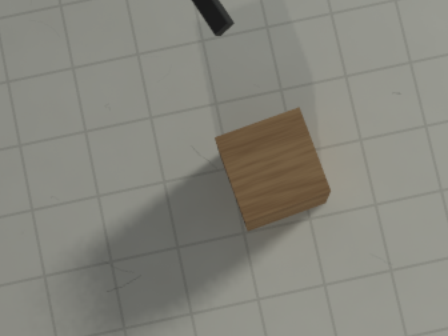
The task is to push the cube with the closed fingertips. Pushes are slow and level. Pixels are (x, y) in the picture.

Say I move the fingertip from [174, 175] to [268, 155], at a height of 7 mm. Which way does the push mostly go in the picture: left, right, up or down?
right

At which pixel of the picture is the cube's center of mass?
[272, 171]

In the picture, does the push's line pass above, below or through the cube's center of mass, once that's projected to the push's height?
Above it

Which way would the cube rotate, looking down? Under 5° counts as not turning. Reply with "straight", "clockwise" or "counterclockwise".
clockwise
